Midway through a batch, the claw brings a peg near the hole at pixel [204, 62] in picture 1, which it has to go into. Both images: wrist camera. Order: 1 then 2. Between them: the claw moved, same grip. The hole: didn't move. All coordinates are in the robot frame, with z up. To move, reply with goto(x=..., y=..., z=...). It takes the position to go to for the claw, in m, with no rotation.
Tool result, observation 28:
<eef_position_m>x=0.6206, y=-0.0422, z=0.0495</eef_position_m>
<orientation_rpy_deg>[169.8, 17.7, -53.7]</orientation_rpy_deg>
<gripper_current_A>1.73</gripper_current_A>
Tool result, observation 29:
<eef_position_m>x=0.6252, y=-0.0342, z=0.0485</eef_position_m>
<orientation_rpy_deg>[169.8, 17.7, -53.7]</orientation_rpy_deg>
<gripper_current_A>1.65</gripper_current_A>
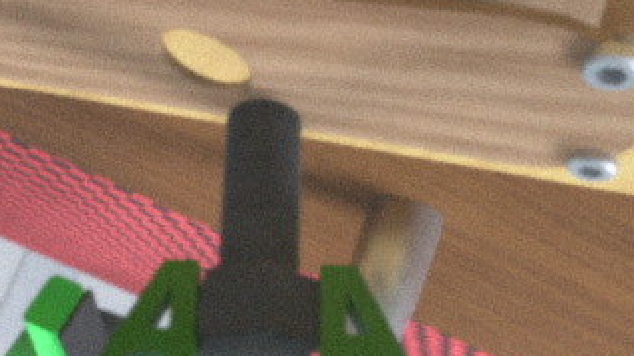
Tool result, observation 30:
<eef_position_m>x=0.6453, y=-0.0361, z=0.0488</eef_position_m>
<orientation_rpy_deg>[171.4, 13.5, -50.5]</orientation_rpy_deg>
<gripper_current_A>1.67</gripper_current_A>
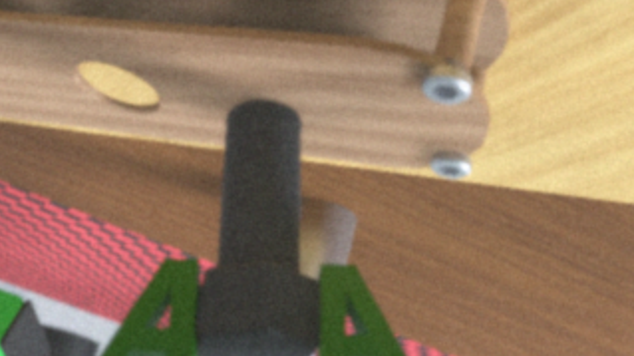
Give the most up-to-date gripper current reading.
1.67 A
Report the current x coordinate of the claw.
0.6453
